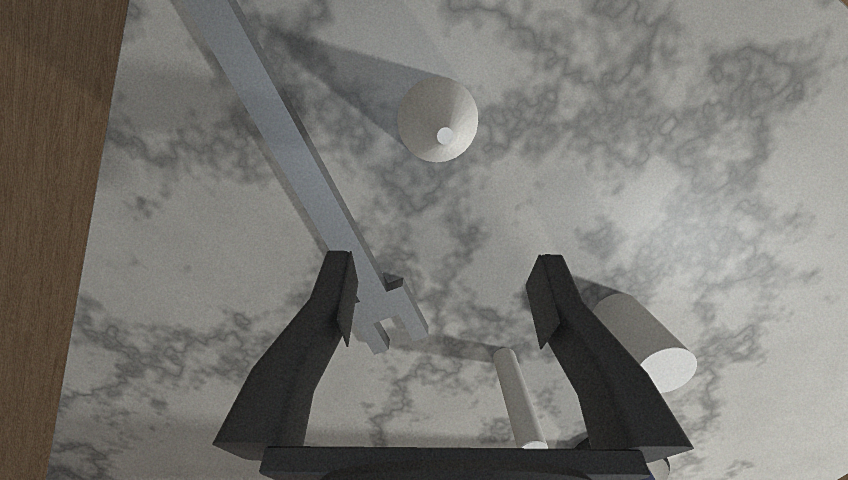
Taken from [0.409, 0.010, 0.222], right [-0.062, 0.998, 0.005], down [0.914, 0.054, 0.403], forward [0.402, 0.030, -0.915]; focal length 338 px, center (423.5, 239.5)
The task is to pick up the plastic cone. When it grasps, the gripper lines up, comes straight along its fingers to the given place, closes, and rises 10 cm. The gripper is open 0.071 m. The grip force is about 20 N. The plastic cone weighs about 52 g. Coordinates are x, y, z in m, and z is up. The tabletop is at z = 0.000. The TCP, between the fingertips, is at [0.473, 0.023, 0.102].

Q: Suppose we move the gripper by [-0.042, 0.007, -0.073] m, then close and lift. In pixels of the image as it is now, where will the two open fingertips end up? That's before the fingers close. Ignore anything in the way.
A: [390, 137] and [518, 140]

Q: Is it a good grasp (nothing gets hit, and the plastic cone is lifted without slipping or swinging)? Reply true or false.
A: true
